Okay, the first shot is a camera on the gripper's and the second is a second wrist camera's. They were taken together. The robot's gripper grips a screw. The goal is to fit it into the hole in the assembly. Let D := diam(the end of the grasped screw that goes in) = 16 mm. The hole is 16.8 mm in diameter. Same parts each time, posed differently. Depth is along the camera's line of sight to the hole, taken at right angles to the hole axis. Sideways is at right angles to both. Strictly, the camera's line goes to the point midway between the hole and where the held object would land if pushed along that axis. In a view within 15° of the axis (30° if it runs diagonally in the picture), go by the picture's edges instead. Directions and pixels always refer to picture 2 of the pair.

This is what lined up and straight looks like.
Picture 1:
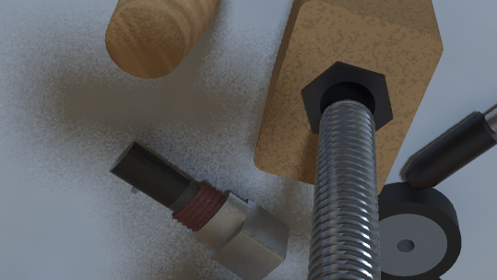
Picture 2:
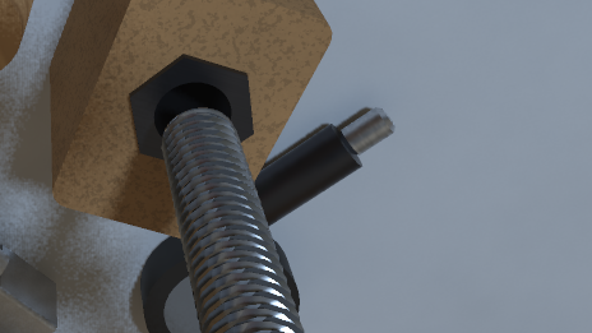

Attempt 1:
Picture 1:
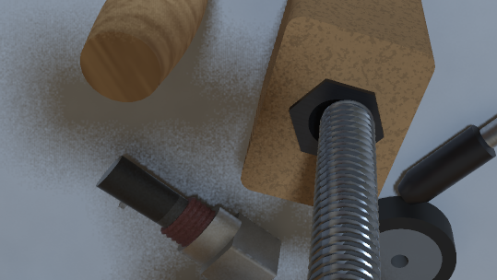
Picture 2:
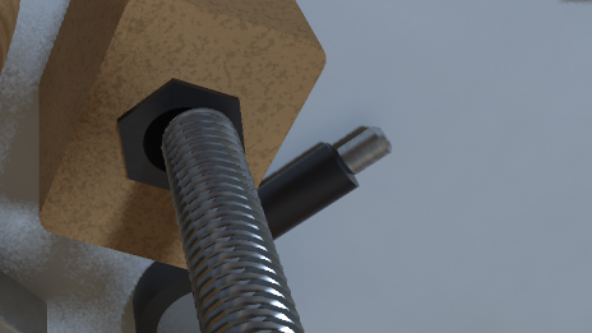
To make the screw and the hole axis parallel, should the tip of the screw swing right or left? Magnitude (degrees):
0°
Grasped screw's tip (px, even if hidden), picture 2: (198, 138)
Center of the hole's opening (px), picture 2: (182, 141)
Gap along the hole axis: 1.1 mm

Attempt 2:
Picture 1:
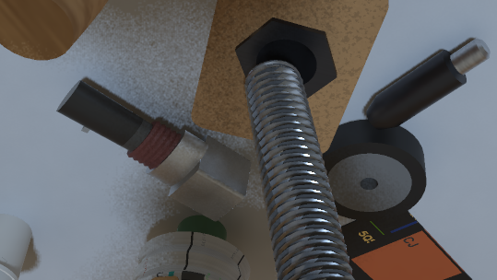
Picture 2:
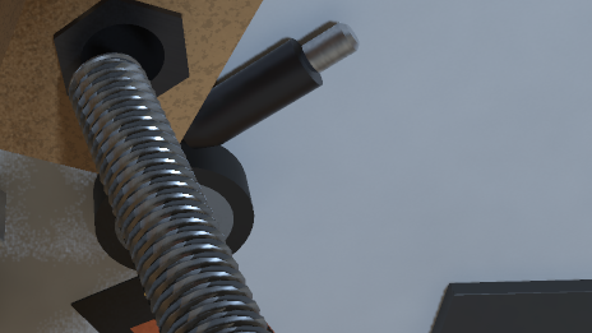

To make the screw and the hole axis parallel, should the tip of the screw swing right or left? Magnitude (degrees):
13° right
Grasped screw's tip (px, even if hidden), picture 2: (105, 81)
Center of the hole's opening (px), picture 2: (122, 58)
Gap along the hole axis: 4.6 mm

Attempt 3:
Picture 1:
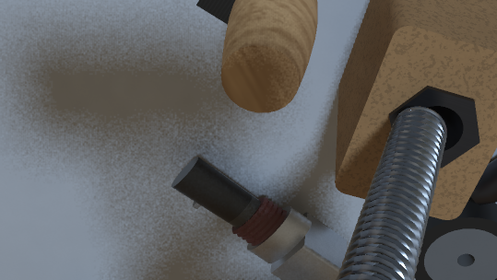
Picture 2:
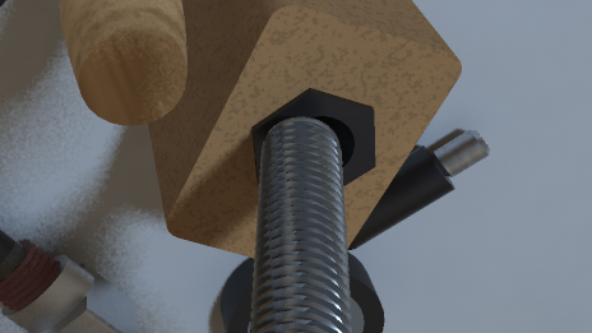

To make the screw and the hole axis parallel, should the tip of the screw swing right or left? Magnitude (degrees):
11° left
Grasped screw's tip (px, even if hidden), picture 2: (301, 147)
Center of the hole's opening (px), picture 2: (315, 149)
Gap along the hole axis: 6.2 mm

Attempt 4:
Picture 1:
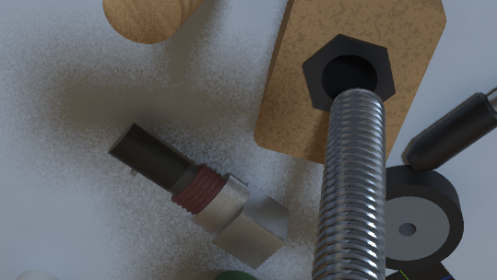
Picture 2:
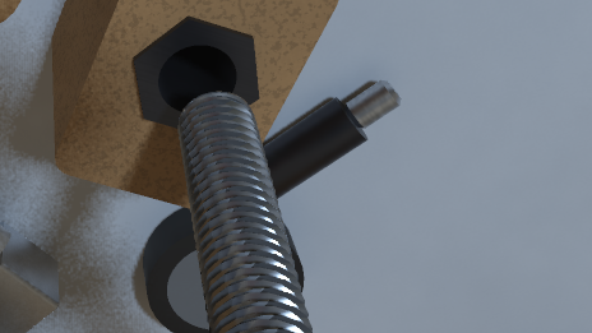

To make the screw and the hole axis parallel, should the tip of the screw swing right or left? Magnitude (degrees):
3° left
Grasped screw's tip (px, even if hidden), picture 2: (215, 121)
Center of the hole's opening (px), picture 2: (197, 80)
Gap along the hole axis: 10.8 mm
